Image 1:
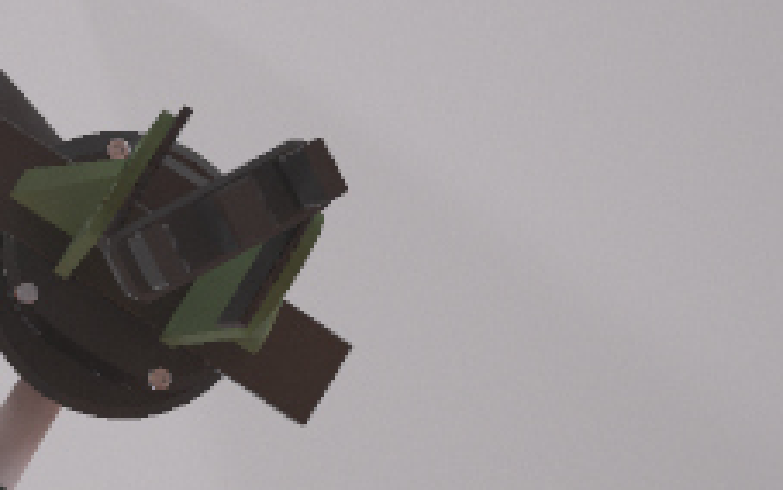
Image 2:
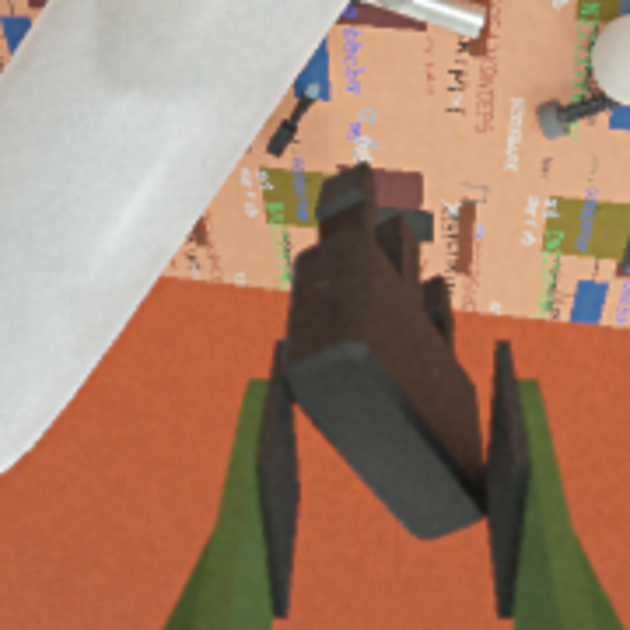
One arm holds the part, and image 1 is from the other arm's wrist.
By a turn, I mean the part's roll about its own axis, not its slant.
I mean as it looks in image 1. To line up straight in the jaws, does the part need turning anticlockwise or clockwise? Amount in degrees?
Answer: Anticlockwise, 29.6°

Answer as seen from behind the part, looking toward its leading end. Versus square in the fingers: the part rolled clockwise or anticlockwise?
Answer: Anticlockwise

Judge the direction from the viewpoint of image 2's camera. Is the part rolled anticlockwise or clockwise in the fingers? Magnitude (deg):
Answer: Anticlockwise, 29.6°

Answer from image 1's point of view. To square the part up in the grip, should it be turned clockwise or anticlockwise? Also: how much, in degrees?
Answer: Anticlockwise, 29.6°
